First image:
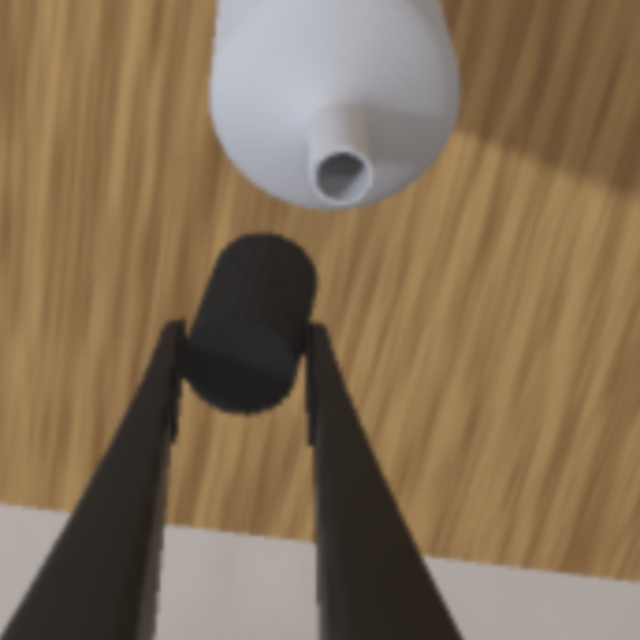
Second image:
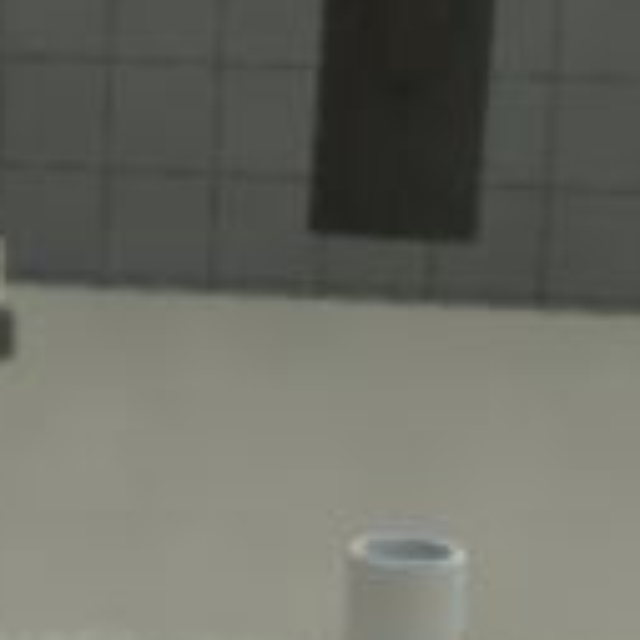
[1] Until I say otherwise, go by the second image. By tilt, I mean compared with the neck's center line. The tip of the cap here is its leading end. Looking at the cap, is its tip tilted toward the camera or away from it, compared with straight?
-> toward

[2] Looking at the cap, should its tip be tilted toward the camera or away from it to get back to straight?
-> away

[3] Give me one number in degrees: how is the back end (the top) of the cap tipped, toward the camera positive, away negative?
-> -8°

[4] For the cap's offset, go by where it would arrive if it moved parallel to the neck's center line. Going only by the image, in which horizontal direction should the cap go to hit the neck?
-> Rightward

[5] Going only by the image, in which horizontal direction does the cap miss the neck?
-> Leftward

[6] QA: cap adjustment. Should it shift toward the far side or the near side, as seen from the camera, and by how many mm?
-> Near side, 12.6 mm

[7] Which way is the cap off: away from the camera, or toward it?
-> away
